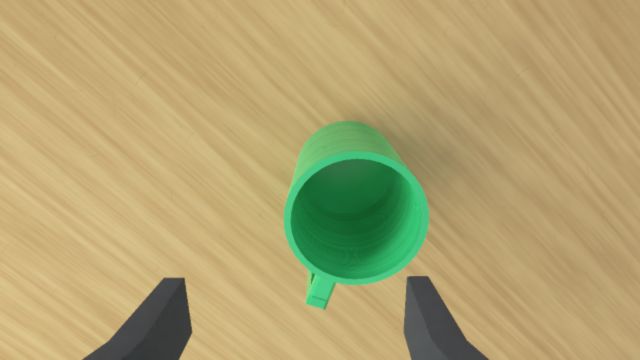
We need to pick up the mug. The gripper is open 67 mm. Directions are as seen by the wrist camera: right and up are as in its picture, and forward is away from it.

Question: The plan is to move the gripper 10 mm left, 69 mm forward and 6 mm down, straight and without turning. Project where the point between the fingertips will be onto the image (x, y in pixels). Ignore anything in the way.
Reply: (283, 271)

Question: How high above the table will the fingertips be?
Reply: 98 mm

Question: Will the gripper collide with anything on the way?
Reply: No
